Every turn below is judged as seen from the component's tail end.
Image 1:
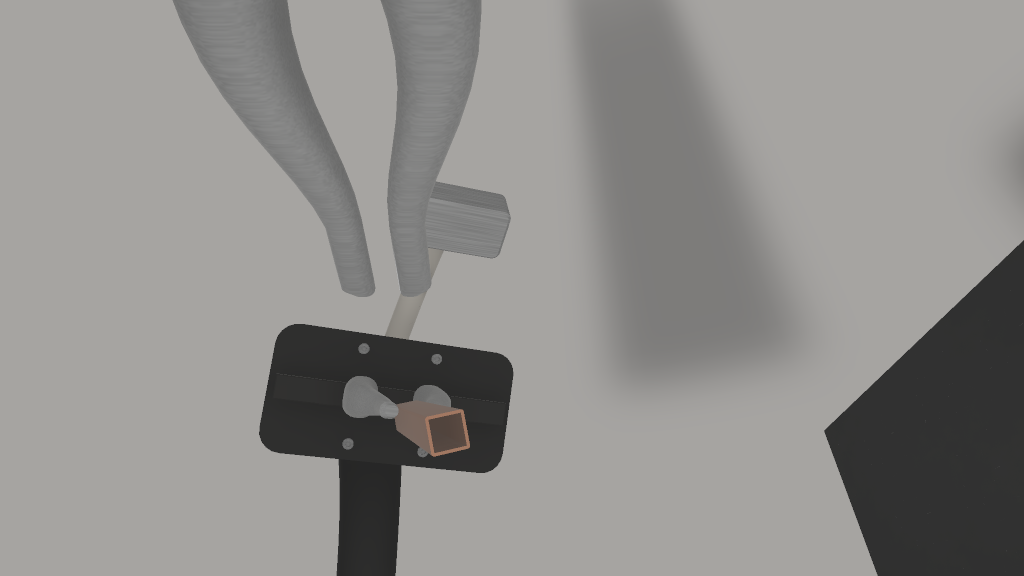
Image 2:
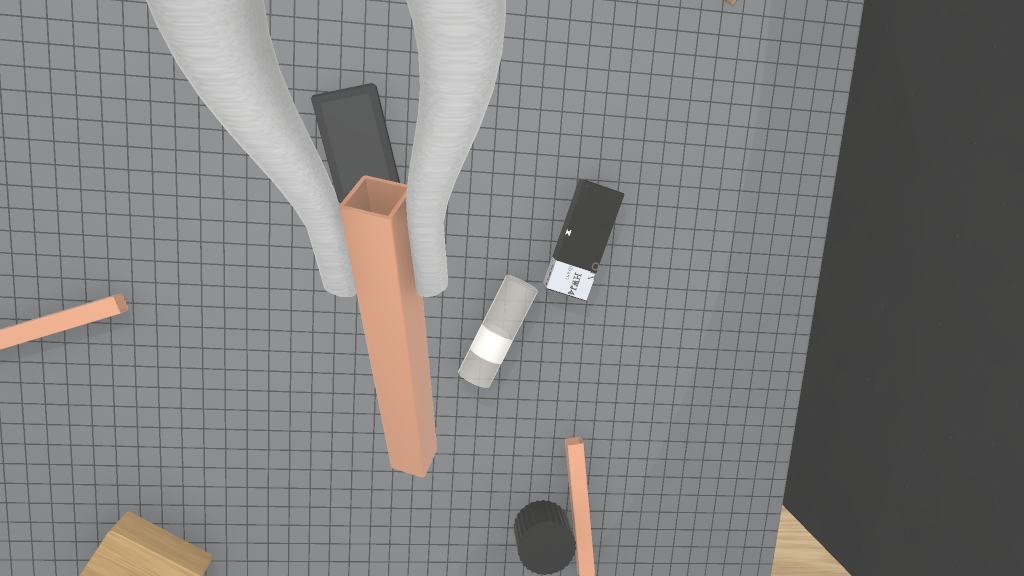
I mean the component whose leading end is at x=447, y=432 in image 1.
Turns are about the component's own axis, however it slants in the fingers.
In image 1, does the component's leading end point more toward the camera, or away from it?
Toward
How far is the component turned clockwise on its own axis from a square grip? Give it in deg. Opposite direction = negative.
19
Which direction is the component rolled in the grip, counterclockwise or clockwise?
Clockwise
